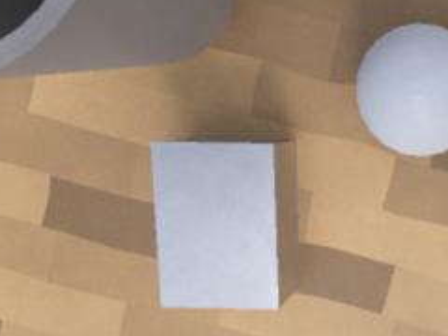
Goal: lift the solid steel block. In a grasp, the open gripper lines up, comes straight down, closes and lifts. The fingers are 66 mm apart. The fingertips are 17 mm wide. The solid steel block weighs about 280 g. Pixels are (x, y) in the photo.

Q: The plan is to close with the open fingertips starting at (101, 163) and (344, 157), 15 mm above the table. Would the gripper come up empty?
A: No.
